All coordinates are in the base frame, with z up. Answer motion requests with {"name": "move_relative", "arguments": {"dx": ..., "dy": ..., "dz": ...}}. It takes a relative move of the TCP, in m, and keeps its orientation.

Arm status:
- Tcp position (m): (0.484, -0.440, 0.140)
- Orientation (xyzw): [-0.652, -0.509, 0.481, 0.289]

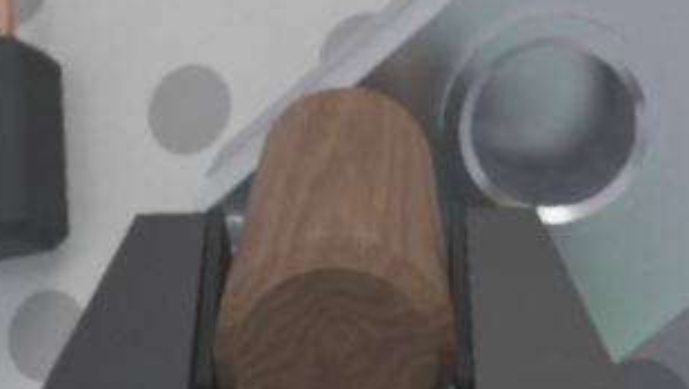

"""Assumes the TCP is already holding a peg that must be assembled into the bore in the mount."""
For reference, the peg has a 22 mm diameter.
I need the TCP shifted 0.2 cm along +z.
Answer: {"name": "move_relative", "arguments": {"dx": 0.000, "dy": 0.000, "dz": 0.002}}

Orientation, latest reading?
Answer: [-0.652, -0.509, 0.481, 0.289]
